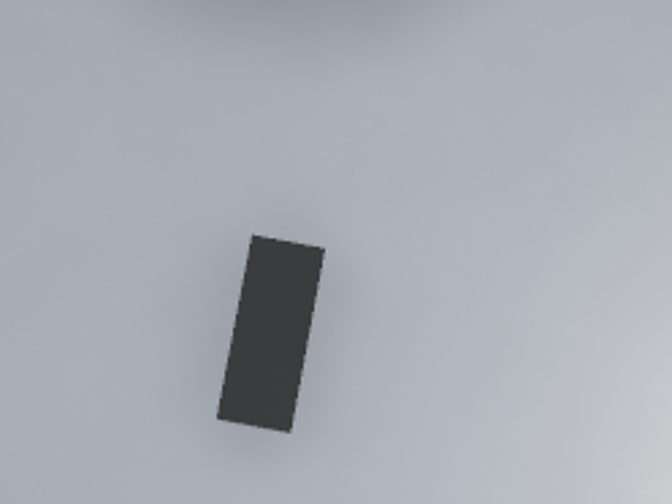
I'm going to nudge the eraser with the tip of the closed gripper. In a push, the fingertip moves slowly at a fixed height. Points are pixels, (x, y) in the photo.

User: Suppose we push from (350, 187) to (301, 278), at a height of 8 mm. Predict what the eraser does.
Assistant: It slides along with almost no turn.
